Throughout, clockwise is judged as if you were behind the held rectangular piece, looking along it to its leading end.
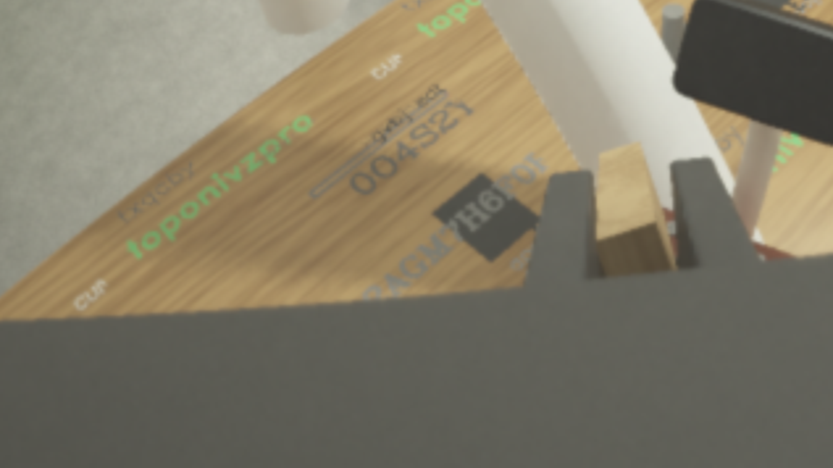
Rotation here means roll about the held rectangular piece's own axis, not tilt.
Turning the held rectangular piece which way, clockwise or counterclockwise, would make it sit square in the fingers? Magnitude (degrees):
clockwise, 12 degrees

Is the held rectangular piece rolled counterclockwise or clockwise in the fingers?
counterclockwise
